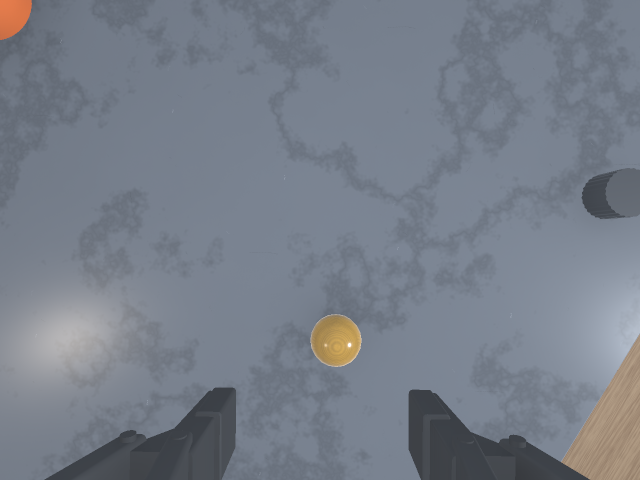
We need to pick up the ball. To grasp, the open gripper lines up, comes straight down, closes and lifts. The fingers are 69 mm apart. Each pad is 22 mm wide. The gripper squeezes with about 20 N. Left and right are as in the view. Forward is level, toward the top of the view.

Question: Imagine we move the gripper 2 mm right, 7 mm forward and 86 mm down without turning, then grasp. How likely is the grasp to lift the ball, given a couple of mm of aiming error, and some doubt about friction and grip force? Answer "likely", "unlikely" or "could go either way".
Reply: likely

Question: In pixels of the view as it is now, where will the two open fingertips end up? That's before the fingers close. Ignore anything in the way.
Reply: (270, 343) and (380, 344)

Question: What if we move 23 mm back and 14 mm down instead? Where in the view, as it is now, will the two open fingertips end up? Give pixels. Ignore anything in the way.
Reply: (243, 454) and (401, 456)

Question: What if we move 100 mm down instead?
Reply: (270, 348) and (374, 349)

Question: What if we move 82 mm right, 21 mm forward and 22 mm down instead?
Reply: (425, 350) and (577, 351)

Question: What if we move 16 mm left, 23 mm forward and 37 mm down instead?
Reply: (220, 338) and (359, 339)

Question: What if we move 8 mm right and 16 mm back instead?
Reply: (256, 459) and (428, 461)

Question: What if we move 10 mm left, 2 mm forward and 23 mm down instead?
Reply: (225, 391) and (375, 393)
